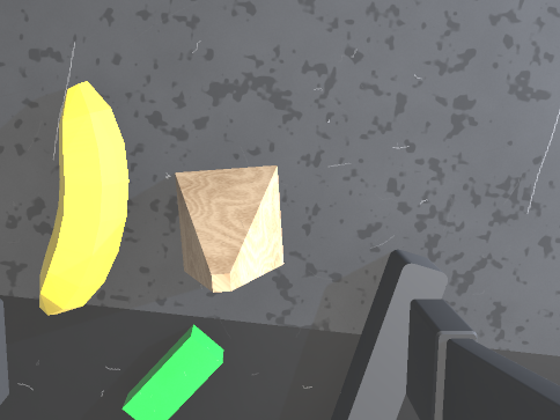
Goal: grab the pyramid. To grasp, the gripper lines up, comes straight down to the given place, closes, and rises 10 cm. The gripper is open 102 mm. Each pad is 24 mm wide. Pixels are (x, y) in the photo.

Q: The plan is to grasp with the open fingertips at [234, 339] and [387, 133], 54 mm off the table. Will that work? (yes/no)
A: no
